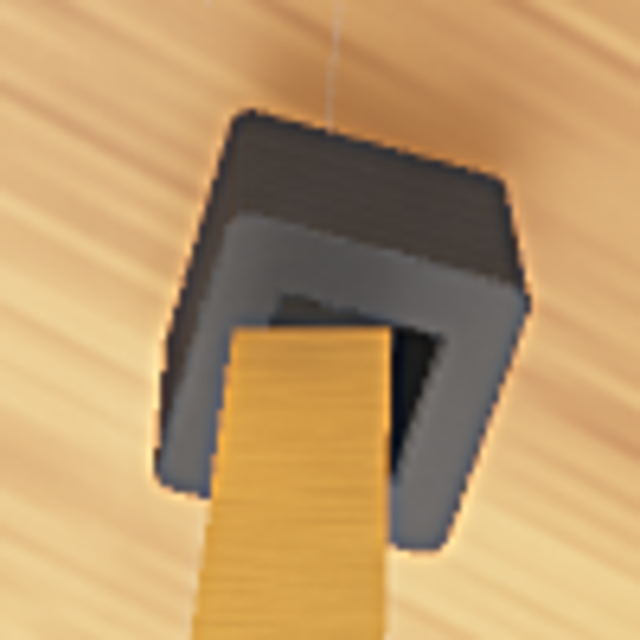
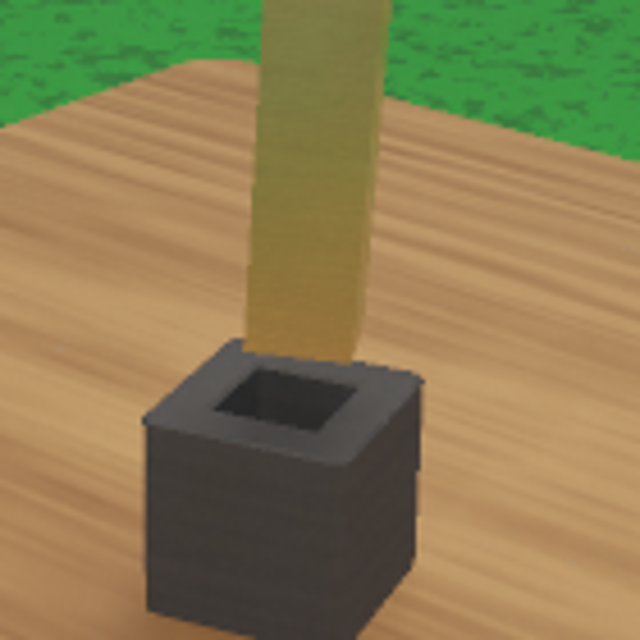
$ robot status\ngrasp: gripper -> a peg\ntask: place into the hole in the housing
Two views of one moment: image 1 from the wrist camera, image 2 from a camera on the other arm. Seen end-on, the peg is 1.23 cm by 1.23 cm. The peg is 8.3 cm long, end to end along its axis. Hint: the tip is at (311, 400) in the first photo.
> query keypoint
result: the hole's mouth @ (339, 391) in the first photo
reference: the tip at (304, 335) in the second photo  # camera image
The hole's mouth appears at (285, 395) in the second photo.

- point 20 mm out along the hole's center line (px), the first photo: (345, 500)
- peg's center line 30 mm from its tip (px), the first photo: (298, 580)
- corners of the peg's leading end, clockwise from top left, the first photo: (233, 328), (390, 331), (387, 471), (234, 468)
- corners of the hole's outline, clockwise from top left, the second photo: (210, 407), (257, 363), (360, 384), (315, 429)
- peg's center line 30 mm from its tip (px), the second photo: (322, 81)
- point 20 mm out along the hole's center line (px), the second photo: (288, 236)
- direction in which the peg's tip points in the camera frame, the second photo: [-0.05, 0.87, 0.49]
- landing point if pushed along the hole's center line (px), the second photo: (303, 410)
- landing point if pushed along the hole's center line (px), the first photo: (309, 351)
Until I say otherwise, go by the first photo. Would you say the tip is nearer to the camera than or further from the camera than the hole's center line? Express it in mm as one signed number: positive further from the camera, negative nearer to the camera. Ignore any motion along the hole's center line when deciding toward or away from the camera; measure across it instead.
-3.7
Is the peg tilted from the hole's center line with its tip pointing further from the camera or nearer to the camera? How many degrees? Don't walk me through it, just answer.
0°
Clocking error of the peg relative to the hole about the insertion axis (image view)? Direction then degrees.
CCW 16 deg
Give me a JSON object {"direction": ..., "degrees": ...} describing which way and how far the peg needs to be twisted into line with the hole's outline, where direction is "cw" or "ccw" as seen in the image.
{"direction": "cw", "degrees": 16}
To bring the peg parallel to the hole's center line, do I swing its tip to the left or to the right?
left
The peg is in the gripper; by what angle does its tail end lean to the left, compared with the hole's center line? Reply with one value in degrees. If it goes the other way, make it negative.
3
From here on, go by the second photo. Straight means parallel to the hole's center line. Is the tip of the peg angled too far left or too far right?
Too far left
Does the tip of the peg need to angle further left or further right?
Further right
